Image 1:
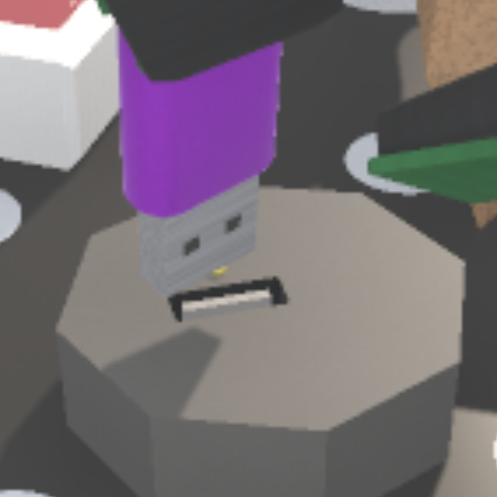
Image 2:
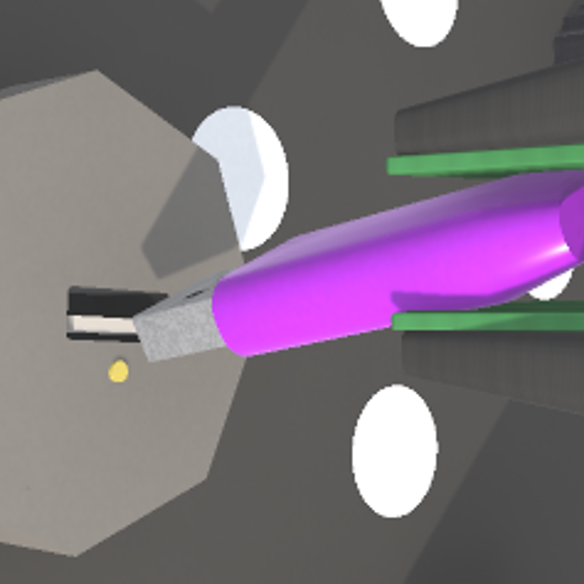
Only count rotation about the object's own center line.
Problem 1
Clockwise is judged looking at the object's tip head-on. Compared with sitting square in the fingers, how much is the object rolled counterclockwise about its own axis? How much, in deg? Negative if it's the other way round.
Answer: -19
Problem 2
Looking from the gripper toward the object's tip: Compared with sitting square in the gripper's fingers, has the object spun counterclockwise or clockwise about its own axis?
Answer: Counterclockwise
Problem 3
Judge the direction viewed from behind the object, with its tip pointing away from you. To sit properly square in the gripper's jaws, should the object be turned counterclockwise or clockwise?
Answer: Clockwise
